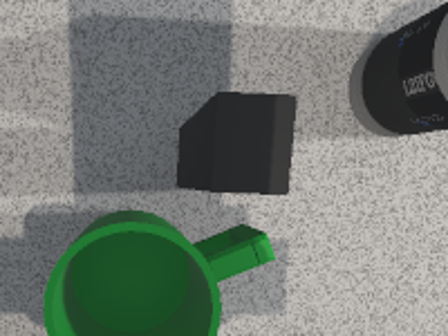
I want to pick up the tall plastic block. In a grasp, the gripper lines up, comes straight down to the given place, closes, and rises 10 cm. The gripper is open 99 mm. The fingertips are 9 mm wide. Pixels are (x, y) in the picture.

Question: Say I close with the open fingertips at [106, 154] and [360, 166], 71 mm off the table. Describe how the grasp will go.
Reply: It's held firmly, and lifts cleanly.
